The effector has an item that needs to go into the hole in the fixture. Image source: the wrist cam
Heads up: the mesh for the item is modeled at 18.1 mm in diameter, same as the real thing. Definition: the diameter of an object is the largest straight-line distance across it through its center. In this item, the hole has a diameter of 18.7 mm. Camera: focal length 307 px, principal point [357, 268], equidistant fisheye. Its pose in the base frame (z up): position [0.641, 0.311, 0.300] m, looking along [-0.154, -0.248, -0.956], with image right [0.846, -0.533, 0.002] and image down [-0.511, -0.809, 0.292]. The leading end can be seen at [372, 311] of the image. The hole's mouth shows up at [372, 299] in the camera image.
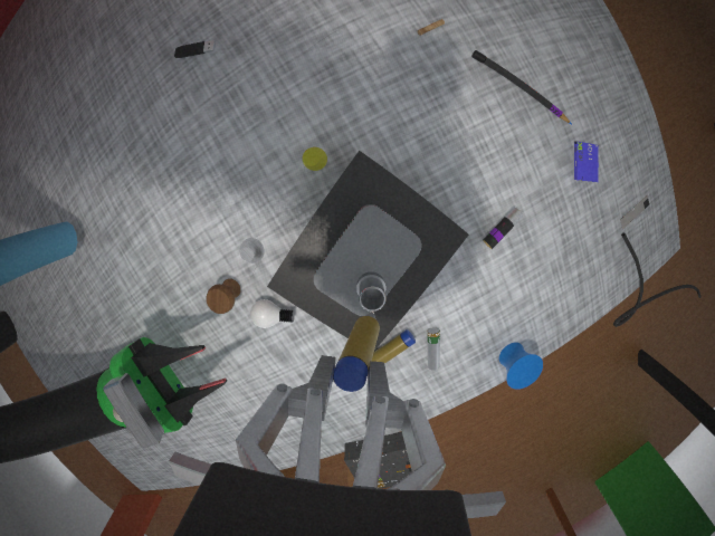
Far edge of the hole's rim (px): [373, 309]
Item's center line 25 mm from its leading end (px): [368, 324]
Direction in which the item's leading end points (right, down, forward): [0.18, -0.24, 0.95]
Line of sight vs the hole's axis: 23°
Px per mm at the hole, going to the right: 1.2
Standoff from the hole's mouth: 3.5 mm
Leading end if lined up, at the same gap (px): [372, 301]
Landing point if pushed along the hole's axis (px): [372, 310]

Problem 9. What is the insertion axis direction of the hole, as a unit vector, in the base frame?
[0.00, 0.00, -1.00]

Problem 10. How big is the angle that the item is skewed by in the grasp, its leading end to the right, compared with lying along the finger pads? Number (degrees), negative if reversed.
7

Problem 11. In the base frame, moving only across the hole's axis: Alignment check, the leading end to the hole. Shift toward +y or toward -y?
+y

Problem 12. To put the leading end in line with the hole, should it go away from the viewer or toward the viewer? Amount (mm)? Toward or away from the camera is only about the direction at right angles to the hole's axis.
9.4 mm toward

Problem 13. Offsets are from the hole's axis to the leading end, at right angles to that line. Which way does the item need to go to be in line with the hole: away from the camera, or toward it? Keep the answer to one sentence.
It needs to go toward the camera.

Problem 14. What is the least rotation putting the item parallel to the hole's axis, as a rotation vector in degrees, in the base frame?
[8, 7, 0]

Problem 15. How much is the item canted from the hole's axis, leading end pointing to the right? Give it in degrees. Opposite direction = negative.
10

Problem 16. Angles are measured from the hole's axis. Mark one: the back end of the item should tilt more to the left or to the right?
right

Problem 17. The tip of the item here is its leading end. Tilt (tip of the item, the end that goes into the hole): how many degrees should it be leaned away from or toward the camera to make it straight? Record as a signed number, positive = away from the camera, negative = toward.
-4°

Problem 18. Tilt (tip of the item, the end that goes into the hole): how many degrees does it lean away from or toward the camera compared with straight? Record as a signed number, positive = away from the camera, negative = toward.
4°
